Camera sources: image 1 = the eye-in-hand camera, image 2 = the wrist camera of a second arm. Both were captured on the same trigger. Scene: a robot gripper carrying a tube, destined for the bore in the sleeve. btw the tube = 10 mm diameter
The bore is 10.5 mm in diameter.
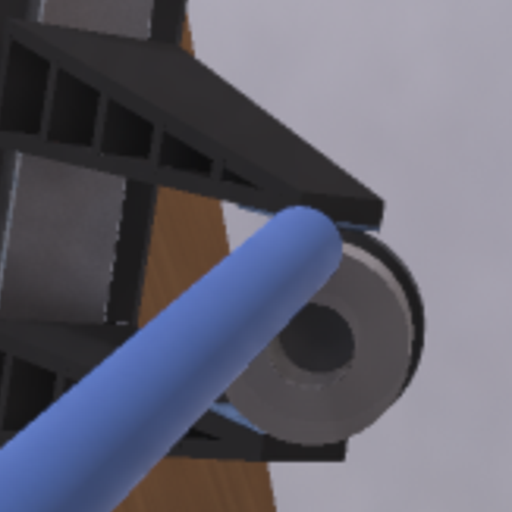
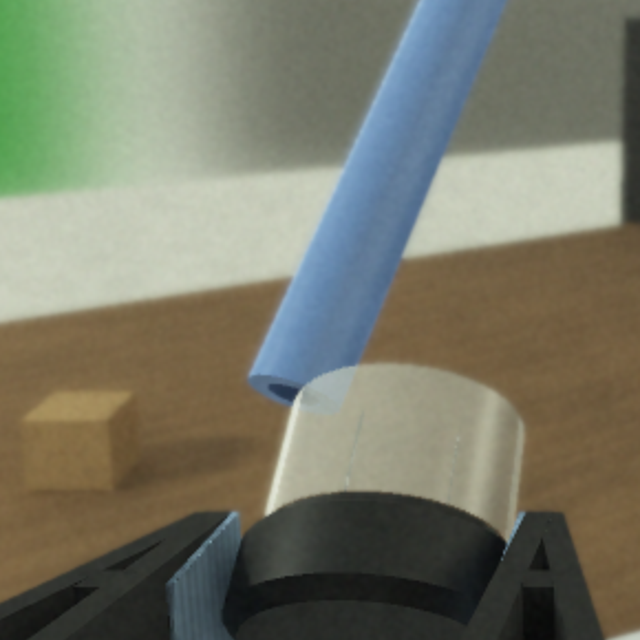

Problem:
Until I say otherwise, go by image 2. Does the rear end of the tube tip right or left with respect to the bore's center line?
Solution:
right
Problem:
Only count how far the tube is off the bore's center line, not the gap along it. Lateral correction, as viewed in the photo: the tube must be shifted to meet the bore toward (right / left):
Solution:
Right
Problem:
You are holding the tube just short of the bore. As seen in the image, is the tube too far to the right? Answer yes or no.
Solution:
No
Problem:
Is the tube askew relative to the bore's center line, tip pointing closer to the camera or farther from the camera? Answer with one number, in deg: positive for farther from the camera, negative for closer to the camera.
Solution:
+14
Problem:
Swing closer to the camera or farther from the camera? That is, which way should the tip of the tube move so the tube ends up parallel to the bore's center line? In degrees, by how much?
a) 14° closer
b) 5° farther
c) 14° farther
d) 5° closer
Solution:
a
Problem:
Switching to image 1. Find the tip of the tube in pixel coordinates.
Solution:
[302, 246]
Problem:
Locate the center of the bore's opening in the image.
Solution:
[311, 346]
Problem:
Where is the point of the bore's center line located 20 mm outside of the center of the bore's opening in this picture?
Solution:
[296, 371]
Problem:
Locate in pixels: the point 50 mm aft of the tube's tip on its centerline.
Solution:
[151, 391]
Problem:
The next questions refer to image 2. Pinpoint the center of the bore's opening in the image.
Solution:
[410, 425]
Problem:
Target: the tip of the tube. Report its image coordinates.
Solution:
[293, 395]
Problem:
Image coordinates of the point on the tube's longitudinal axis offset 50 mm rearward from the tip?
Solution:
[450, 30]
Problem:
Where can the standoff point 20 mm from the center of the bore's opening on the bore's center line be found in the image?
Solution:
[438, 275]
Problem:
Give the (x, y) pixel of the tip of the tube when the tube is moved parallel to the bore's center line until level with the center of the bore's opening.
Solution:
[289, 411]
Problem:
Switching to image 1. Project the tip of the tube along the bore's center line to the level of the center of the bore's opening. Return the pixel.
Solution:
[304, 245]
